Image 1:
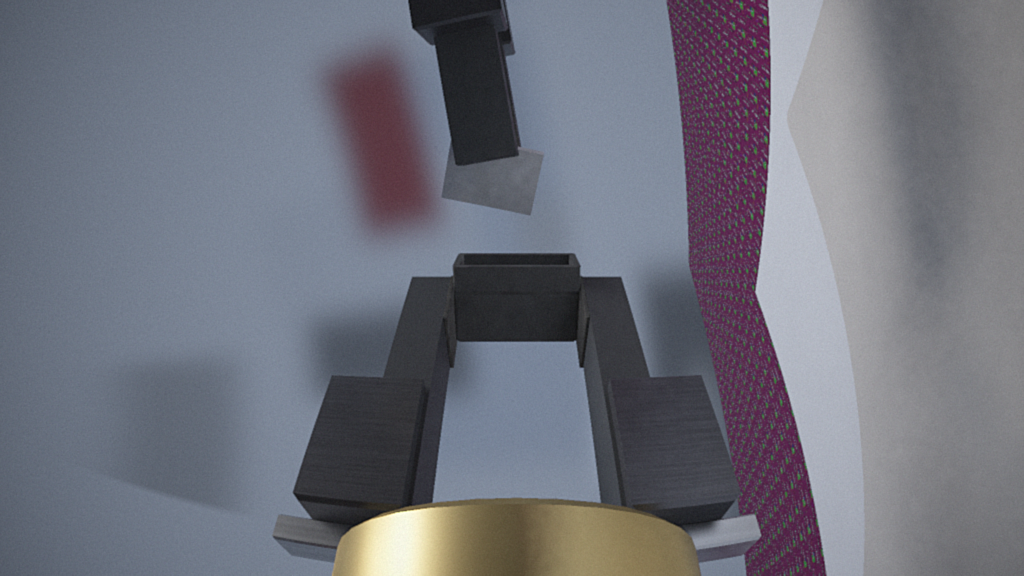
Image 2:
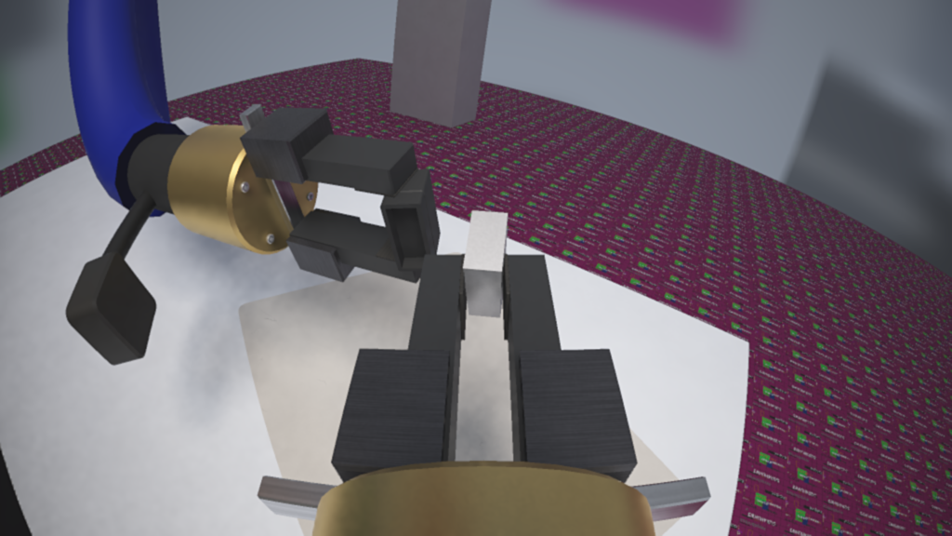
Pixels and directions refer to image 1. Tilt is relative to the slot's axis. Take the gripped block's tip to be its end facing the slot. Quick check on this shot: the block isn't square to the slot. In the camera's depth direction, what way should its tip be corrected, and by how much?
Toward the camera, 4.6°
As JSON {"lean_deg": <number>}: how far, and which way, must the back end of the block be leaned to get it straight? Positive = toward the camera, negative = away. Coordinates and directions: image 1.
{"lean_deg": -4.6}
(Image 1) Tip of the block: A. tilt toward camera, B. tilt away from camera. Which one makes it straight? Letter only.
A
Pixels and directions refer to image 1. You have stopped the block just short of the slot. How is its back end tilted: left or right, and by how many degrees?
Right, 11.2°
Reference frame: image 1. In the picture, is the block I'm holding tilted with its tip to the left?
Yes
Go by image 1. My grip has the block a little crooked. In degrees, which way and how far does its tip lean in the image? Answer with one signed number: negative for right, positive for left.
11.2°
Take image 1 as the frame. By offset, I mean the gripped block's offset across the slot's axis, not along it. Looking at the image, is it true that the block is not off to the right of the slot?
Yes
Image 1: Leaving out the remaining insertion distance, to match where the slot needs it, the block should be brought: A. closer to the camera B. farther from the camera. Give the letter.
A
